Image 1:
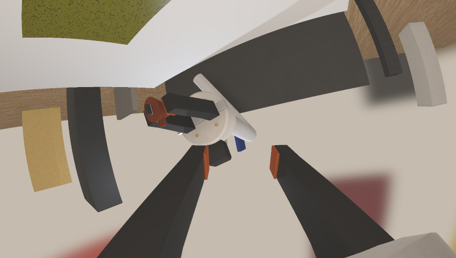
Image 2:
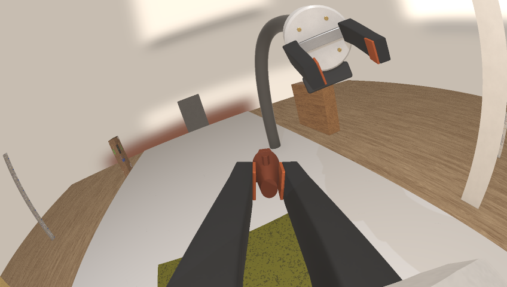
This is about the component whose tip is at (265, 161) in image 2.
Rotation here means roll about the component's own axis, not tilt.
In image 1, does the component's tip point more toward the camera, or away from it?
toward
